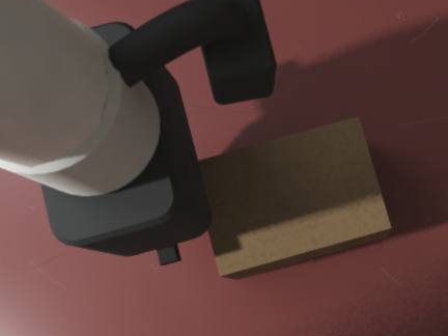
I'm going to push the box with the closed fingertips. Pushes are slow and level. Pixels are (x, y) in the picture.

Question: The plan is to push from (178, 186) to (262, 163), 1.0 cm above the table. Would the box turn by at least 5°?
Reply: Yes.
